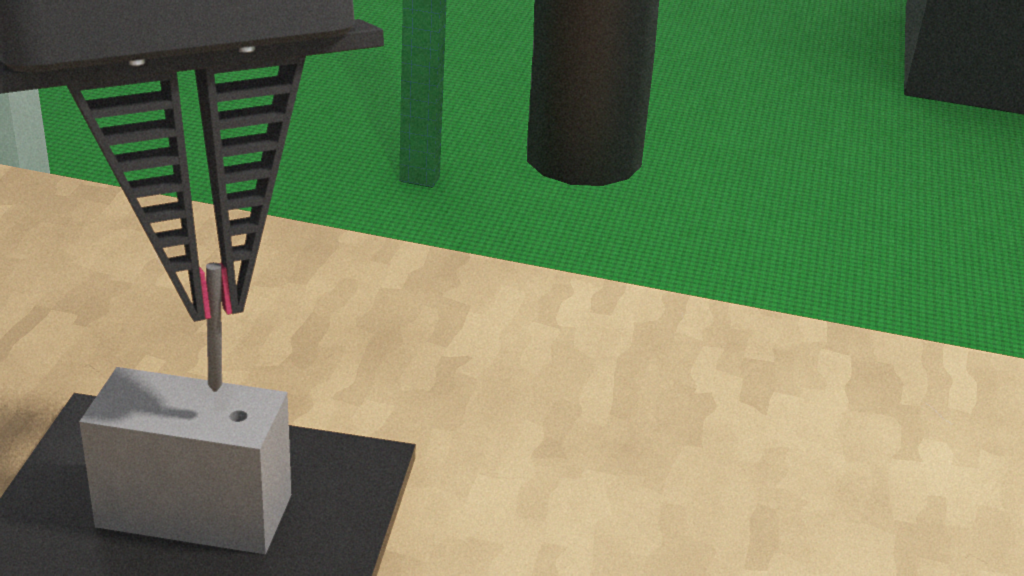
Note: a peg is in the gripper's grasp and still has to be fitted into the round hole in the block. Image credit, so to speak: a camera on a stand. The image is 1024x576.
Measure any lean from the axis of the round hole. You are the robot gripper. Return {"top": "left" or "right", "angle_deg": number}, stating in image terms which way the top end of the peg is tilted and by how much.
{"top": "right", "angle_deg": 2.8}
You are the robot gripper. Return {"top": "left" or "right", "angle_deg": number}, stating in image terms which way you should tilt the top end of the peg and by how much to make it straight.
{"top": "left", "angle_deg": 2.8}
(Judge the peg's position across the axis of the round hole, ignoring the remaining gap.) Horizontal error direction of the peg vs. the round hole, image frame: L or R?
L
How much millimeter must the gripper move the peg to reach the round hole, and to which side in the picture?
7.5 mm to the right
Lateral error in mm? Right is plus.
-7.5 mm
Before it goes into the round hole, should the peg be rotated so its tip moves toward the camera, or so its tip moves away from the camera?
It should be rotated so its tip moves away from the camera.
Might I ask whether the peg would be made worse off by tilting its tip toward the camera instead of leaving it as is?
Yes
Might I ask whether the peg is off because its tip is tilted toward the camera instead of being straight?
Yes
